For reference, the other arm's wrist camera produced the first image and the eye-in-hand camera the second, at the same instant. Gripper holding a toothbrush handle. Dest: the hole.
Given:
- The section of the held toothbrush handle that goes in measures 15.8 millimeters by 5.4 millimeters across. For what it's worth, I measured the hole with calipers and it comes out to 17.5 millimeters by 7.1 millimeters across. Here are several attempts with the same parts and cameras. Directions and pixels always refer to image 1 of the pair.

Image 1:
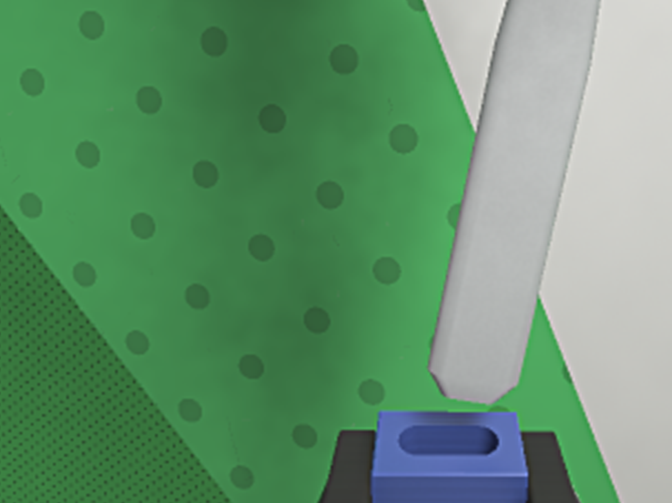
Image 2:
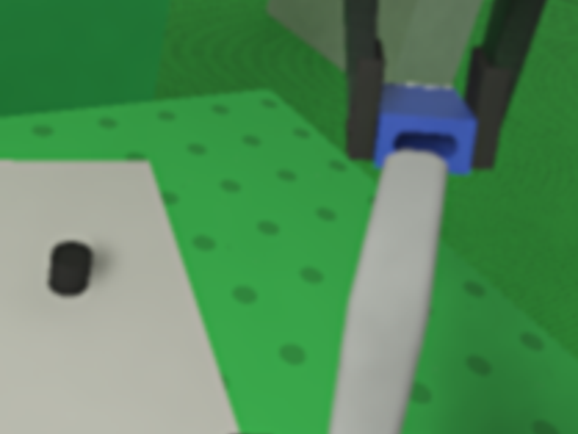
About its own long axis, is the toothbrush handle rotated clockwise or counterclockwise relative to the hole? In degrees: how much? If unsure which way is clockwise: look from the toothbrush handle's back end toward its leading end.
3° counterclockwise
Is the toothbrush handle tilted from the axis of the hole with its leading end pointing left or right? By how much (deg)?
10° left
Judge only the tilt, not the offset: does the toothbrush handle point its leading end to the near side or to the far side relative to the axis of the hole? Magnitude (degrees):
14° to the near side
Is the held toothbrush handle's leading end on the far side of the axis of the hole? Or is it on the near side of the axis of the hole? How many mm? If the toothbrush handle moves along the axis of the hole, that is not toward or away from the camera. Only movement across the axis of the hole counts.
0.8 mm to the far side
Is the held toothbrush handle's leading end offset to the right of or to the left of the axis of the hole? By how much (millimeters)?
3.1 mm right
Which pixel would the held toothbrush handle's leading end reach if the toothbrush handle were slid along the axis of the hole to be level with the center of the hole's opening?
[466, 437]

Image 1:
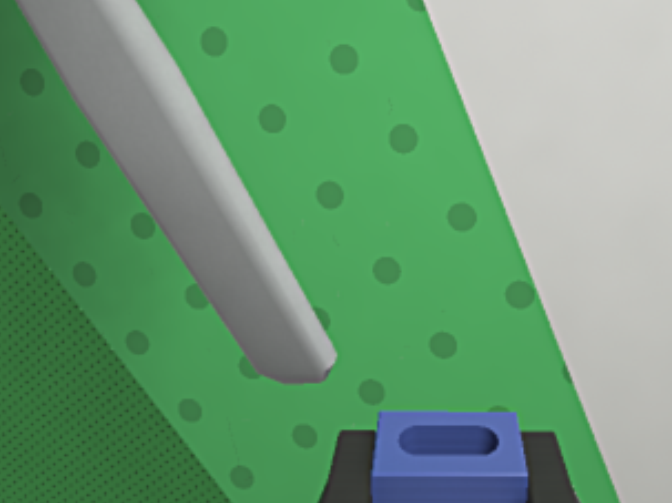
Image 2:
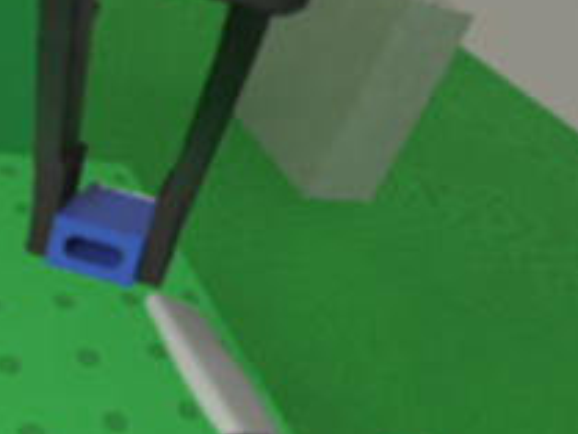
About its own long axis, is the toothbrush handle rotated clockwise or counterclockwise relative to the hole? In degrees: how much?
14° clockwise
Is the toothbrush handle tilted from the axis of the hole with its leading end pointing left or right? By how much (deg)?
18° right
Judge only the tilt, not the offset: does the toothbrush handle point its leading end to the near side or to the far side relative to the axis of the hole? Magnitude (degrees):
10° to the far side
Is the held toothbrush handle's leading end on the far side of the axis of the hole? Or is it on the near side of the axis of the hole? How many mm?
7.5 mm to the far side
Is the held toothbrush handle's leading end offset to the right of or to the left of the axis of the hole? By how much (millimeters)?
24.7 mm left
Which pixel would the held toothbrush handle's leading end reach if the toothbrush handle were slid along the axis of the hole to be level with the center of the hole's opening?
[308, 419]

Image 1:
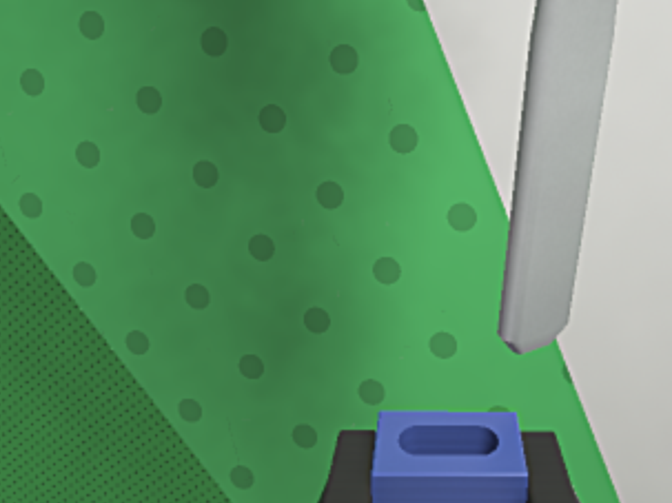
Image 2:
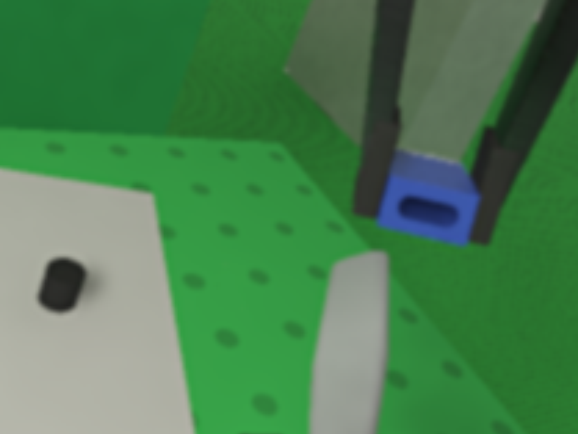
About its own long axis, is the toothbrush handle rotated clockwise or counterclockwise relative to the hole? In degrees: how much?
32° counterclockwise
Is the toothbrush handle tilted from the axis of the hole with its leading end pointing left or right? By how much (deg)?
3° left
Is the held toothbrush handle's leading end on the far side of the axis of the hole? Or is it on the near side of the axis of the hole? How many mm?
17.0 mm to the far side
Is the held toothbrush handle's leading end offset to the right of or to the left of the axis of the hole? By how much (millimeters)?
14.0 mm right
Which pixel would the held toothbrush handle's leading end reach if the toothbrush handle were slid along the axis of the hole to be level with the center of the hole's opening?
[527, 383]

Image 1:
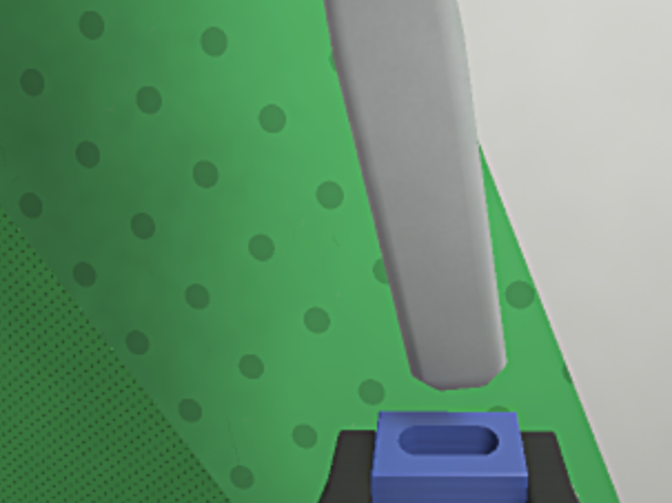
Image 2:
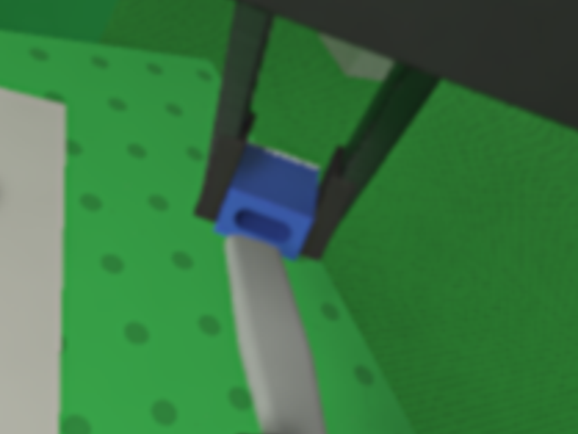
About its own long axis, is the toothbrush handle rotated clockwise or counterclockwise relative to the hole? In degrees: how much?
1° clockwise
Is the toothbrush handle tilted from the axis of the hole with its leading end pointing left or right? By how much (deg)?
9° right
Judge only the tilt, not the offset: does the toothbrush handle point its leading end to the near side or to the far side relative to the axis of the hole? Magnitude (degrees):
11° to the far side
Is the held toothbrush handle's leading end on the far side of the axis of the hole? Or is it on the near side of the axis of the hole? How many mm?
0.3 mm to the near side
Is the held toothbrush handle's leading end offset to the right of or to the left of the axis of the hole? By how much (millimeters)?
1.9 mm right
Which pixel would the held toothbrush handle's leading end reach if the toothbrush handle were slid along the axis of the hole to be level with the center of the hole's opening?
[459, 442]

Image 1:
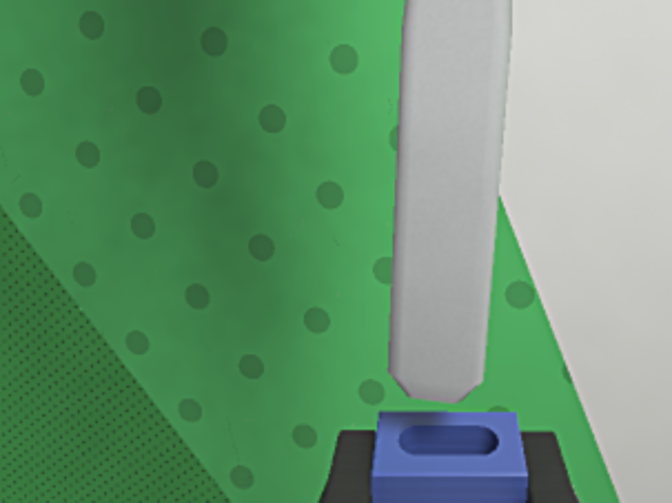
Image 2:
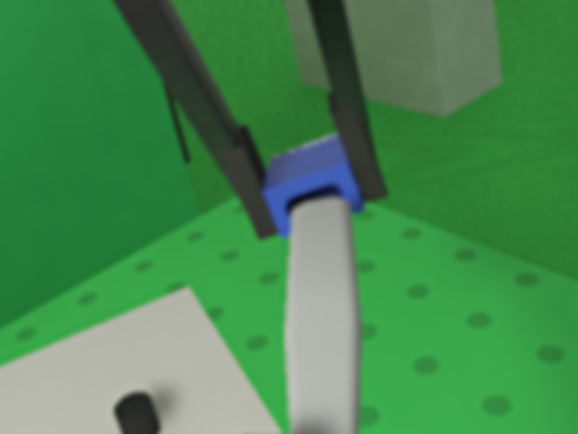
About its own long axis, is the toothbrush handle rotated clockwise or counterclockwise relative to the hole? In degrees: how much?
8° clockwise
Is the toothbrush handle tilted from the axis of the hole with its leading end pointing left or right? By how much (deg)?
3° left
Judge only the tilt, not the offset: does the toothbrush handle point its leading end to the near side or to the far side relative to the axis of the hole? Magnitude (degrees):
7° to the near side
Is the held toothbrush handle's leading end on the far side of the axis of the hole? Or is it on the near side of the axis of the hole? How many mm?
1.9 mm to the near side
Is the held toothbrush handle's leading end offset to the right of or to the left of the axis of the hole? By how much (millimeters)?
2.6 mm left
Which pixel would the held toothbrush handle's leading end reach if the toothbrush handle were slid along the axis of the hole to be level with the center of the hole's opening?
[433, 447]
